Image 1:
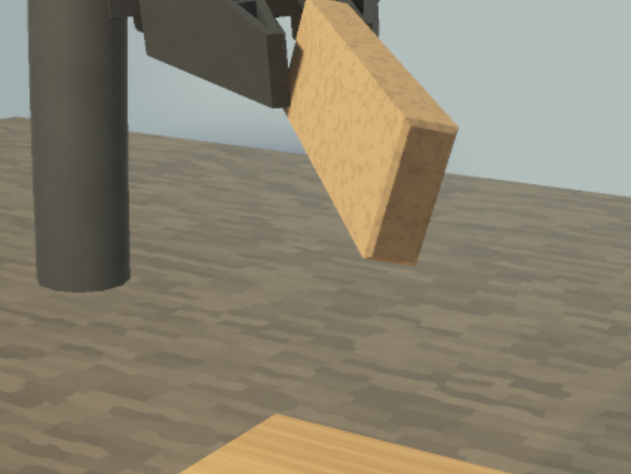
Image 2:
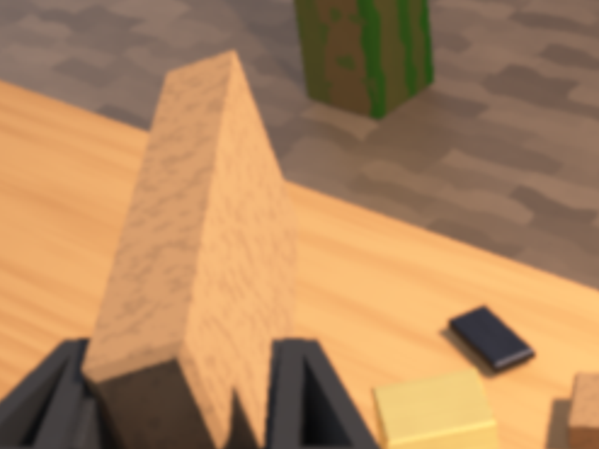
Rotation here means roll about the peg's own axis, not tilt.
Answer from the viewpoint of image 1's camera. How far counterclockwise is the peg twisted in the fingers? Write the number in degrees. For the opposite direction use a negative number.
-19
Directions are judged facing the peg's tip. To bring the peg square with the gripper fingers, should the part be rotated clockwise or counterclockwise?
counterclockwise
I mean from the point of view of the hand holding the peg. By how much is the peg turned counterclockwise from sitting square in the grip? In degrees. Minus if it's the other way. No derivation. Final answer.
19
